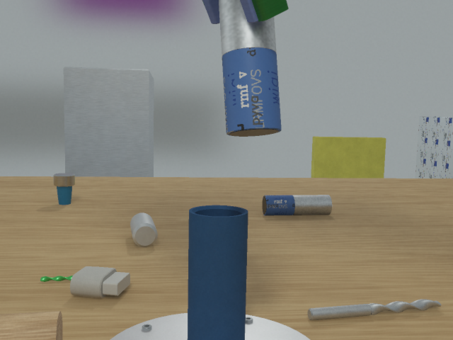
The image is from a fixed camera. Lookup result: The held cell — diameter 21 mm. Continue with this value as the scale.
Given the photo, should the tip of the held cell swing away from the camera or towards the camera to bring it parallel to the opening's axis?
Away
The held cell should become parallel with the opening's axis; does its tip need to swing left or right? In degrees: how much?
5 degrees left
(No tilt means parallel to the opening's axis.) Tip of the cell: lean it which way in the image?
Left
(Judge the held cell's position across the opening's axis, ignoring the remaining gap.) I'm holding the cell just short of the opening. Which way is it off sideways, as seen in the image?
Right.
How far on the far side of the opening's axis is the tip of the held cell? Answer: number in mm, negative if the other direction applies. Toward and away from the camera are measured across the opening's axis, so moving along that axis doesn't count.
-30
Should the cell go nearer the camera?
No
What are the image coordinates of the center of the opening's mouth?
[218, 210]
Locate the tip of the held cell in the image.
[253, 133]
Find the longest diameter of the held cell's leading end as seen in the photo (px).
55
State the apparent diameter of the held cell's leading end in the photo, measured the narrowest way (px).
7
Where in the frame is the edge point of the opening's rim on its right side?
[242, 211]
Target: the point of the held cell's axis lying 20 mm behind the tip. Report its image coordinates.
[250, 81]
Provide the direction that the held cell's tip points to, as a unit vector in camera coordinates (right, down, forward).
[0.06, 1.00, -0.07]
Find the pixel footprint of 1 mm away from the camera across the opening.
0.5
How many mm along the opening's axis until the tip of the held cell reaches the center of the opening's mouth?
36 mm
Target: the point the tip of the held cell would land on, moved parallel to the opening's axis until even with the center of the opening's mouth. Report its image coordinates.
[251, 226]
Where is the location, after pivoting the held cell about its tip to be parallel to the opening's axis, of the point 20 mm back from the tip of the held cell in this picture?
[255, 79]
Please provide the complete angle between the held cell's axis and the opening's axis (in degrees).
12
